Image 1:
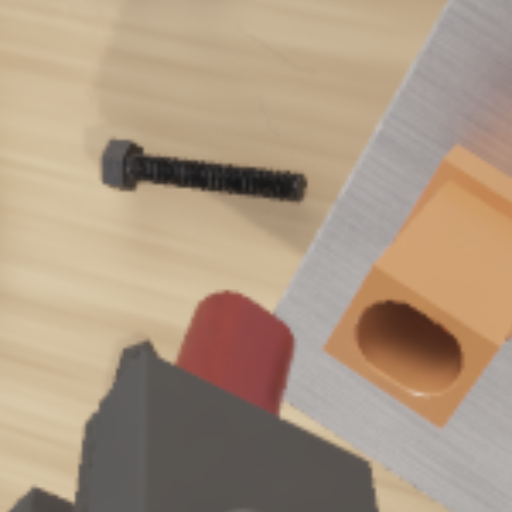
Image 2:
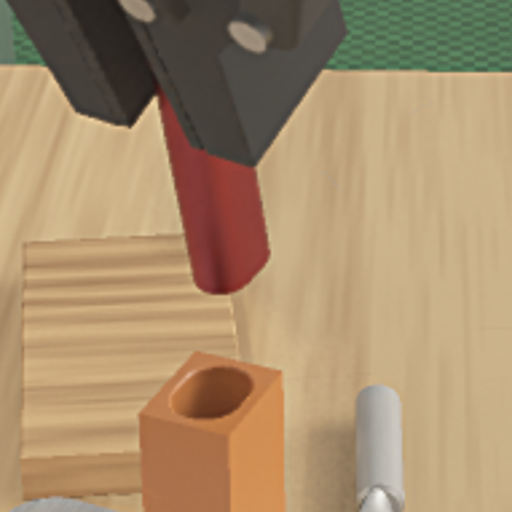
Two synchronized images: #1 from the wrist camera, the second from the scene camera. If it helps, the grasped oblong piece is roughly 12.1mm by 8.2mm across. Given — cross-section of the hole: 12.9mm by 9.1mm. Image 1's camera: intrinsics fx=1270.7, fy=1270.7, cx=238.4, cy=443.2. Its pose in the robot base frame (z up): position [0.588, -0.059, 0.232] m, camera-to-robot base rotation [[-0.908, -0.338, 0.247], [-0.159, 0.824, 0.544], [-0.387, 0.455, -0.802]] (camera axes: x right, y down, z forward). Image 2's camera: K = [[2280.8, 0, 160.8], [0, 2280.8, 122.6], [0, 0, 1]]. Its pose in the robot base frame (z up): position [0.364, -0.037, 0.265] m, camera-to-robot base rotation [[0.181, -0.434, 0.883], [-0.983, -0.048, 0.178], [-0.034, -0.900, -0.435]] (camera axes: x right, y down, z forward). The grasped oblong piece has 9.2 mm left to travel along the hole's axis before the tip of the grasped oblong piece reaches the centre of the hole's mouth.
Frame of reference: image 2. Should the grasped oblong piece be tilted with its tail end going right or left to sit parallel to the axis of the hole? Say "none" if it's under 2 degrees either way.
Right
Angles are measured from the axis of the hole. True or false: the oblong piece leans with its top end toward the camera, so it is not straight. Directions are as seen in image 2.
True
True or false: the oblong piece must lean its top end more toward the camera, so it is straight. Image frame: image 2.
False
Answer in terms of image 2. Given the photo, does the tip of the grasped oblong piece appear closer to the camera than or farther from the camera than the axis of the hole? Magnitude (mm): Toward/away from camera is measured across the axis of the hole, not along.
16 mm farther
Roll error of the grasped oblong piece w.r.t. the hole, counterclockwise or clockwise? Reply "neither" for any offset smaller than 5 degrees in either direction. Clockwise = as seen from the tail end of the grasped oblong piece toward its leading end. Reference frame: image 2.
Clockwise
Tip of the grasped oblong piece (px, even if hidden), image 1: (244, 331)
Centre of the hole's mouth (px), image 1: (408, 348)
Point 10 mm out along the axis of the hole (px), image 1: (381, 386)
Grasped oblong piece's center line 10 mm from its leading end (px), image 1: (229, 381)
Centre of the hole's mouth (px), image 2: (211, 391)
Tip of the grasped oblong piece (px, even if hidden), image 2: (232, 267)
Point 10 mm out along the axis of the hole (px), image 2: (209, 325)
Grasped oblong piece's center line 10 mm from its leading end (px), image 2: (221, 212)
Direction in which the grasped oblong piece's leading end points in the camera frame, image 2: [0.16, 0.77, 0.62]
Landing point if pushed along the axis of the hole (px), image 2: (233, 326)
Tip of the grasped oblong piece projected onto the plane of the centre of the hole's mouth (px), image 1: (275, 301)
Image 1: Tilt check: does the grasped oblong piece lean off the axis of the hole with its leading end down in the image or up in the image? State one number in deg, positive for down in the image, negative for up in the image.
-6.9
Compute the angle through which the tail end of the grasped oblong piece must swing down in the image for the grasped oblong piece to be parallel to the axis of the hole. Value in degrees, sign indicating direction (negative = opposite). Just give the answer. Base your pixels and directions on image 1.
-6.9
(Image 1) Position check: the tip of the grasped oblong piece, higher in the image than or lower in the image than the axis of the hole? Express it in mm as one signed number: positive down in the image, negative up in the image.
-3
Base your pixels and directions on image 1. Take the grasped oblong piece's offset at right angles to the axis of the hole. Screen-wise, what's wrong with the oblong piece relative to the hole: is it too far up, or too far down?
It's too far up on the screen.
